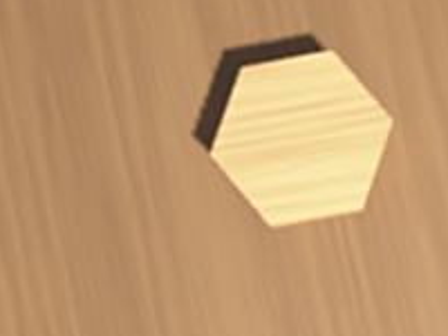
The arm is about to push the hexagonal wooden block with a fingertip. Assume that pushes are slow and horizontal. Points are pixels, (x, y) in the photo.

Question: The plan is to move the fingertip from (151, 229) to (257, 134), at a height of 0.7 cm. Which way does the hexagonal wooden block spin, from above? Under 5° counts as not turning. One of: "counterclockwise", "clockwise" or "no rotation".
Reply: clockwise
